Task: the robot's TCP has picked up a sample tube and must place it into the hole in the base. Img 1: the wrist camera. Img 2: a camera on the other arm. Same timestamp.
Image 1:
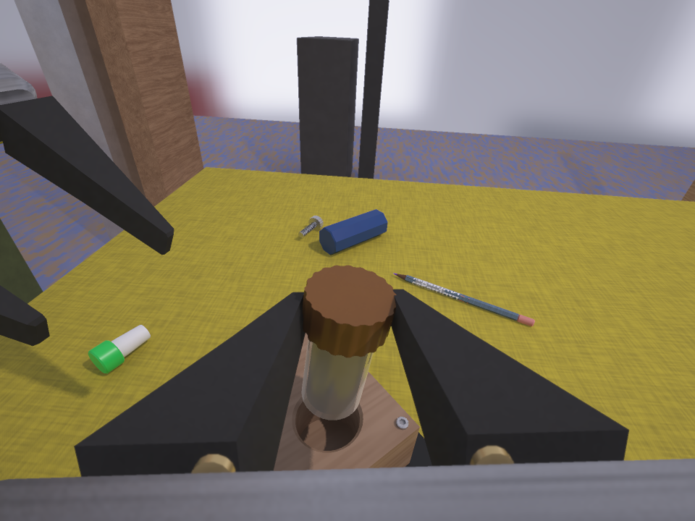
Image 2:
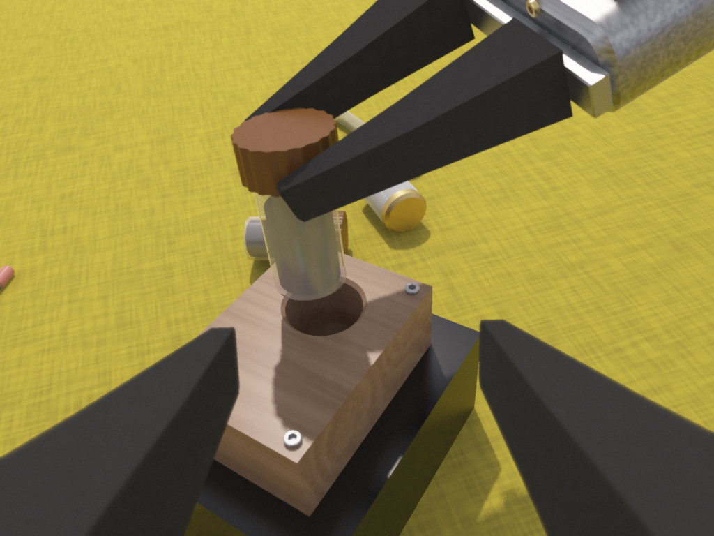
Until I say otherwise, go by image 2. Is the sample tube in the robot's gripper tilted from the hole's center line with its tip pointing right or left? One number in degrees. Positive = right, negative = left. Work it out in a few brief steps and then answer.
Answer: Tip at [310, 280]
50 mm back along its center line: [287, 149]
If it were straight, that would be at [292, 157]
The difference has a component of 3.7 px left
At about 3.32 px/mm, that's 3.7 / 3.32 = 1.1 mm
Its rear end leans asin(1.1 / 50) = 1° that way, so its tip points right
So: 1
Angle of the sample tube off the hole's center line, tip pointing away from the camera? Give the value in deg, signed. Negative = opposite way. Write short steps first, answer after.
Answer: Tip at [310, 280]
50 mm back along its center line: [287, 149]
If it were straight, that would be at [292, 157]
The difference has a component of 8.8 px away from the camera
At about 1.71 px/mm, that's 8.8 / 1.71 = 5.1 mm
Its rear end leans asin(5.1 / 50) = 6° that way, so its tip points towards the camera
So: -6
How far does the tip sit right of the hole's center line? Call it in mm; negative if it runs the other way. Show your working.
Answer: Tip at [310, 280], hole at [323, 304]
Gap along the axis ≈ 12.2 mm
Pushed straight in, it lands at [314, 304]
Its miss has a component of 9.0 px left
Scale that way ≈ 2.75 px/mm
Offset = 9.0 / 2.75 = 3.3 mm
So: -3.3
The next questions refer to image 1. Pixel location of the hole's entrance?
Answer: [327, 416]
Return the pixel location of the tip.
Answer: [331, 393]
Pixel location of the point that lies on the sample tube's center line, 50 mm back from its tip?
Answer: [348, 307]
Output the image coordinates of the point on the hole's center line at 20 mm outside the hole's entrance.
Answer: [328, 388]
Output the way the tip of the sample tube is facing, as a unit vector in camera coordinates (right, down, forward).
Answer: [-0.15, 0.82, 0.55]
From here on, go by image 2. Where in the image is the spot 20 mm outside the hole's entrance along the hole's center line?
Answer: [317, 262]
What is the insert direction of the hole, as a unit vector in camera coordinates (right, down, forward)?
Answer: [0.06, 0.75, 0.66]
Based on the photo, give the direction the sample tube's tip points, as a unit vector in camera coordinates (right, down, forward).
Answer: [0.10, 0.81, 0.58]
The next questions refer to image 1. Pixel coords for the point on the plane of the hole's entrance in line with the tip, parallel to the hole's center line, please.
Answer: [330, 409]
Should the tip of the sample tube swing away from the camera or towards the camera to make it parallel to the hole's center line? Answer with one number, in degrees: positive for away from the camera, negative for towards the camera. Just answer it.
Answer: 0
